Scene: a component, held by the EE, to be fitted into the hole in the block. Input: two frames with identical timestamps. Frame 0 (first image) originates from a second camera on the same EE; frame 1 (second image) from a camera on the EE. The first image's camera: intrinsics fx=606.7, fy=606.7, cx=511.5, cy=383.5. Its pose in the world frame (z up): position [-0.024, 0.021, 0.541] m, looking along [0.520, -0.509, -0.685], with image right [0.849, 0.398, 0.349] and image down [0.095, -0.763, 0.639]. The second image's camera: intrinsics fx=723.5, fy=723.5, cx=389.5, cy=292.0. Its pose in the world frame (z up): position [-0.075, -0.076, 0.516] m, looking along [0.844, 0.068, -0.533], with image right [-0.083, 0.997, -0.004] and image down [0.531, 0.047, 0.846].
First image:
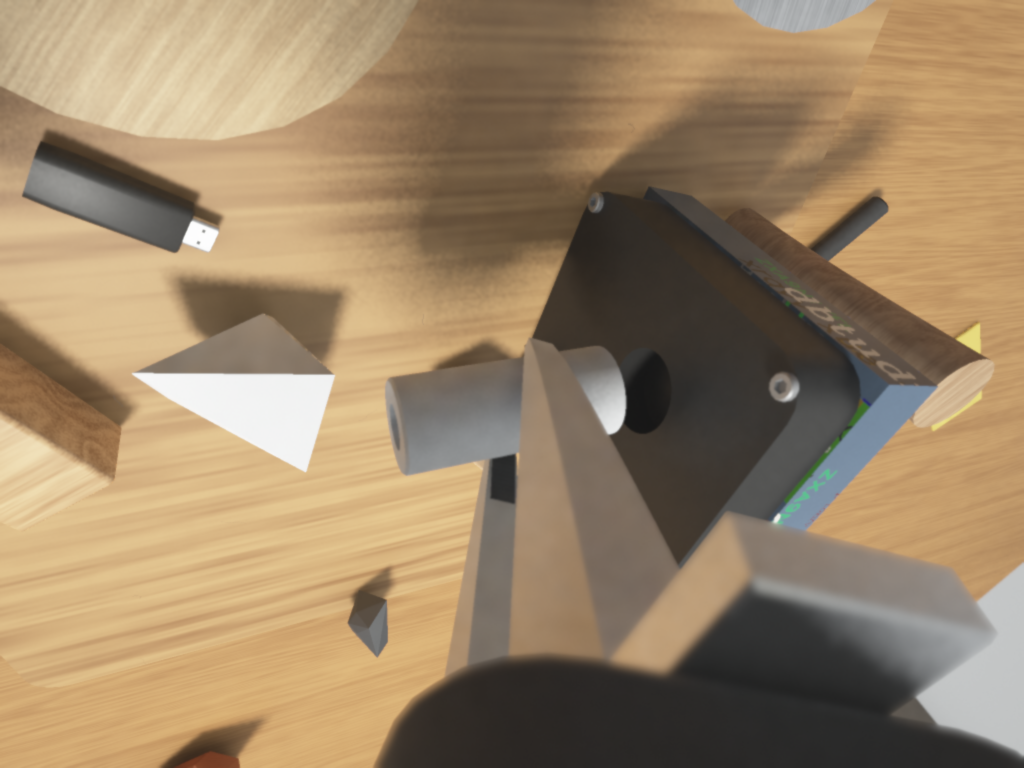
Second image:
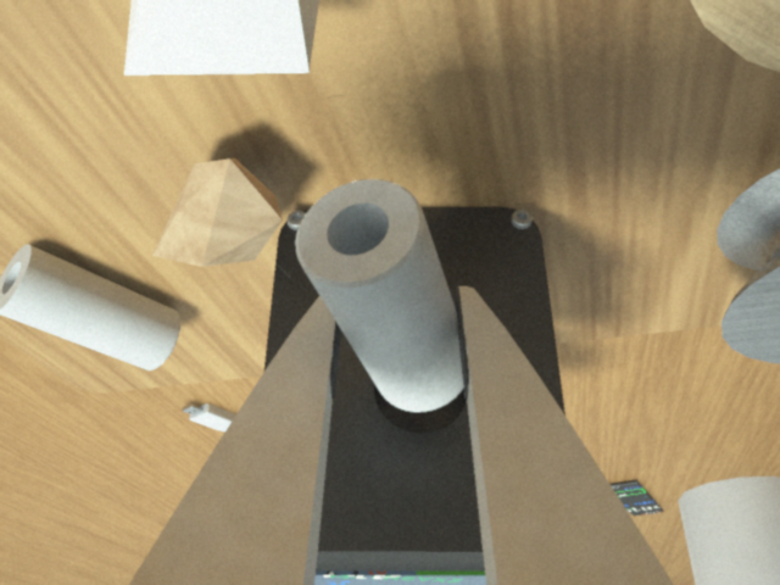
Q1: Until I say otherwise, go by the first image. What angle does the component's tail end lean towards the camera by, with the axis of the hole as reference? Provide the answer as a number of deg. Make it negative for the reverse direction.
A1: -8
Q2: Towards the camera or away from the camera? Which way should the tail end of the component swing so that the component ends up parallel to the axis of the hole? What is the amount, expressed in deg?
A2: towards, 8°
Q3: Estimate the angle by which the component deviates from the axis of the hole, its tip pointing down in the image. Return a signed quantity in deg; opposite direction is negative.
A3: -10
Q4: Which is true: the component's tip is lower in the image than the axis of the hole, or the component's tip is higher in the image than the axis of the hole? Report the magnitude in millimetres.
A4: higher, 0.1 mm
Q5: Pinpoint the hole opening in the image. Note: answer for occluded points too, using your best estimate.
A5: (641, 390)
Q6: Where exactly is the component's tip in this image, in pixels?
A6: (602, 389)
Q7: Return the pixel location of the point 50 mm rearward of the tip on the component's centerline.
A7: (422, 422)
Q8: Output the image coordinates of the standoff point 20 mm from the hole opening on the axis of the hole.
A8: (582, 389)
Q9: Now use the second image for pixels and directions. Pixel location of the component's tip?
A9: (422, 365)
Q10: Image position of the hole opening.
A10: (420, 388)
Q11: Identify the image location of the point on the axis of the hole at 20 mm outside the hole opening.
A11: (422, 353)
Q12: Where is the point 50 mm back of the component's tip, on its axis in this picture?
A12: (367, 250)
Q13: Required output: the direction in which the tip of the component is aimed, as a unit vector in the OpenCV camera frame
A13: [0.24, 0.52, 0.82]
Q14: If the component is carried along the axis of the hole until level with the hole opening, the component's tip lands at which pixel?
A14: (420, 388)
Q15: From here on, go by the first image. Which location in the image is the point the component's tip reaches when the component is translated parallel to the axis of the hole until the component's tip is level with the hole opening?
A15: (641, 390)
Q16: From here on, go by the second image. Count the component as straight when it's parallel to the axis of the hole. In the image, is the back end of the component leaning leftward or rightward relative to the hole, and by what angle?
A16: Leftward, 13°
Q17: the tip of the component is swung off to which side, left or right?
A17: right
